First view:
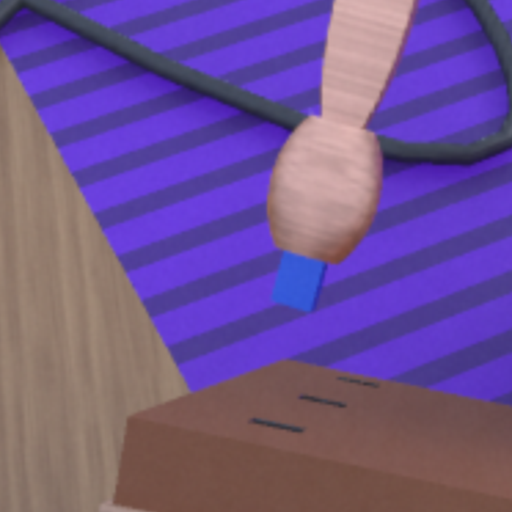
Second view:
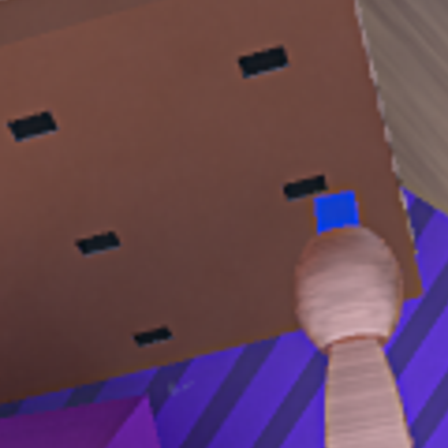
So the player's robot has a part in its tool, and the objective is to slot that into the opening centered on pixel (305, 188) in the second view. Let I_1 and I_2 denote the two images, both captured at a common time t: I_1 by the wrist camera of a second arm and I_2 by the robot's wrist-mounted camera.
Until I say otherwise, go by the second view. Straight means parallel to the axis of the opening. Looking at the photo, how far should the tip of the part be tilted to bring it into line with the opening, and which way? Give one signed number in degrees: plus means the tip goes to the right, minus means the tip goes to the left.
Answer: -5°
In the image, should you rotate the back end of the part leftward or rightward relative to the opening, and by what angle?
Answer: Rightward, 5°
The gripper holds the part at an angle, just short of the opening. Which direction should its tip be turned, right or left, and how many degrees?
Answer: Left, 5 degrees
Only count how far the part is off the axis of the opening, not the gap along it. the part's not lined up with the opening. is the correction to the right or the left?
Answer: to the left
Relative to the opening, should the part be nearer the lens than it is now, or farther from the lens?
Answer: Farther
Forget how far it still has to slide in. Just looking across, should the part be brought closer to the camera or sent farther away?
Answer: farther away
